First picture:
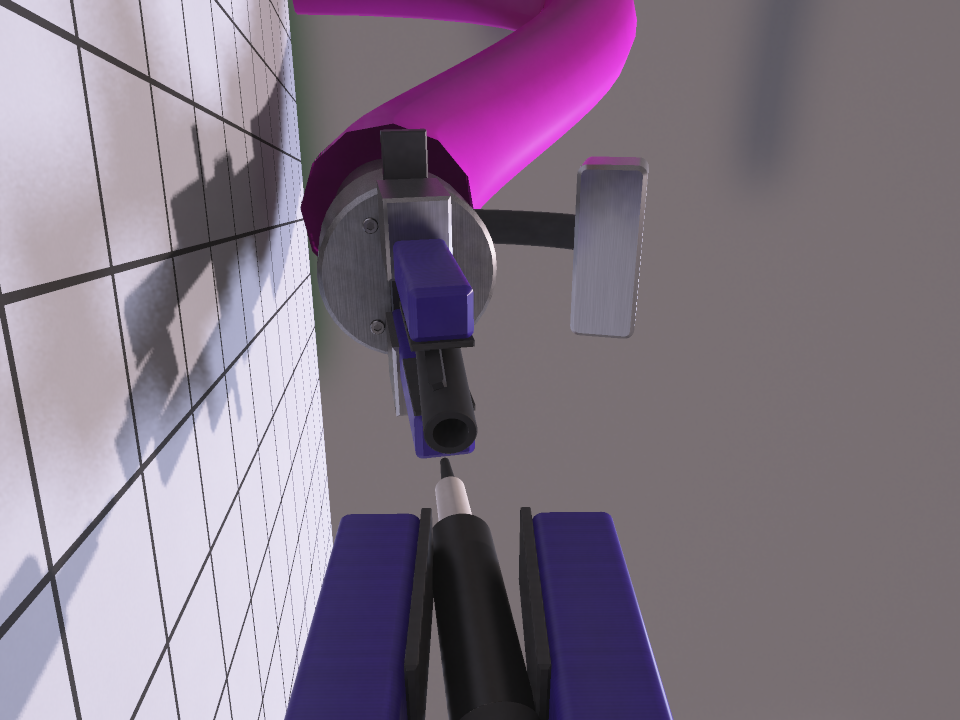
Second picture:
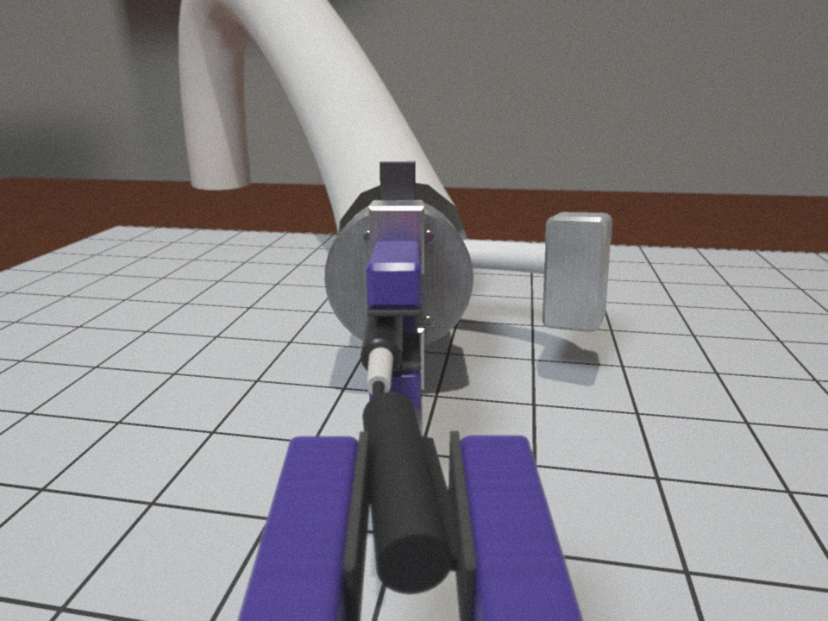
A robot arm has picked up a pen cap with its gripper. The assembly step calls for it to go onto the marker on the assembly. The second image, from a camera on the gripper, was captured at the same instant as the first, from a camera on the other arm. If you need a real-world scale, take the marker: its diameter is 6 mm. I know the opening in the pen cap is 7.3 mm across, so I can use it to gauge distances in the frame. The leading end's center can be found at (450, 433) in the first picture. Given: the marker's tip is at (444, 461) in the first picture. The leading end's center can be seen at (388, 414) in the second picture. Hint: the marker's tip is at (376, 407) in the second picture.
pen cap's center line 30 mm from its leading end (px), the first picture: (439, 357)
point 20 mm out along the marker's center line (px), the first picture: (435, 413)
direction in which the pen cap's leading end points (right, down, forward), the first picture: [0.12, 0.51, -0.85]
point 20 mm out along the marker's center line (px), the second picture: (371, 465)
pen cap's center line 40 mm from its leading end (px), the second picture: (413, 560)
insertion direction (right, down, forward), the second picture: [0.00, -0.38, 0.93]
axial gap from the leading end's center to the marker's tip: 5.8 mm
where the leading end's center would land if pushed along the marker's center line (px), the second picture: (389, 400)
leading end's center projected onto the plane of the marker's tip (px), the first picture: (454, 448)

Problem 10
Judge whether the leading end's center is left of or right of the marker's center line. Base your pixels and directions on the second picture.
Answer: right

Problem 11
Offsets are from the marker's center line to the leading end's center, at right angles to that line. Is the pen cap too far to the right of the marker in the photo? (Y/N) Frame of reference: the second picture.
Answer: Y

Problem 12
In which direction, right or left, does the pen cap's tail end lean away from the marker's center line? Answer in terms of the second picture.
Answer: right

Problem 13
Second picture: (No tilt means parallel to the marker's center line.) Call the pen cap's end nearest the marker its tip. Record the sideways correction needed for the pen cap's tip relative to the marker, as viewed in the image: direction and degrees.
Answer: Right, 6.7°

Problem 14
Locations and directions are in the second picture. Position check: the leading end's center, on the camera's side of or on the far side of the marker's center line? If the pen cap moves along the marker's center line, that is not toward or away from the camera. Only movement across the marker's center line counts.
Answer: camera's side

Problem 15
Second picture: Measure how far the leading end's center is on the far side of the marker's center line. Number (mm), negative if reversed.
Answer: -2.1

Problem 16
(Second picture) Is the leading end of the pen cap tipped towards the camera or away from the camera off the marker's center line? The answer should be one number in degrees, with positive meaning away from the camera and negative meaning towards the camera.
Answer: 1.7

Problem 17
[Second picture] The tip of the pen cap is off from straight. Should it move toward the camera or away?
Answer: toward
